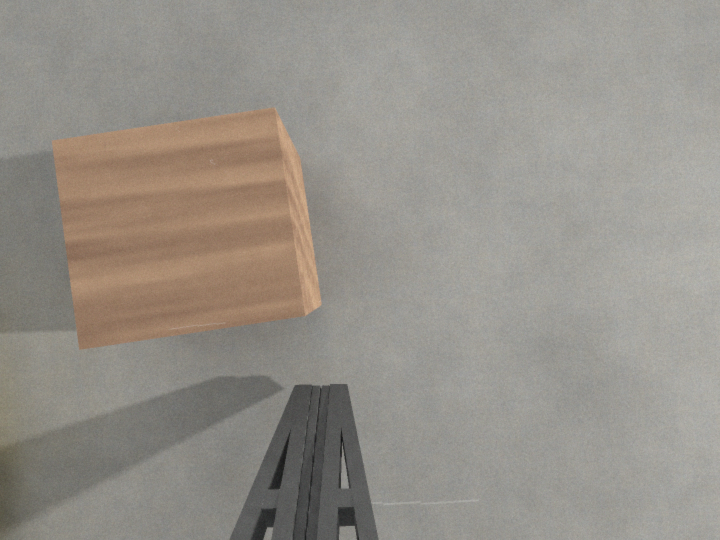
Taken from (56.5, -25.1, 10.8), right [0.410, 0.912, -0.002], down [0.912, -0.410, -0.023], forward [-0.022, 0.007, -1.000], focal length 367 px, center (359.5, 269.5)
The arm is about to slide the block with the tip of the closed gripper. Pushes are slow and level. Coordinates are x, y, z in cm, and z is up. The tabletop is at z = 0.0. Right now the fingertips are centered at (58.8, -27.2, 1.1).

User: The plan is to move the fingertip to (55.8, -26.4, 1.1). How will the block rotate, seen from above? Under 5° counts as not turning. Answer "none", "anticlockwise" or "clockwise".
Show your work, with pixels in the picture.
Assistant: The push goes from (321, 390) to (304, 274).
In the picture, it goes mostly up.
The center of mass is at (209, 236). Projected to the push's height, it's at (216, 238).
The push's line passes right of the center of mass.
Pushing up, right of the center of mass, turns it counterclockwise.
Answer: anticlockwise
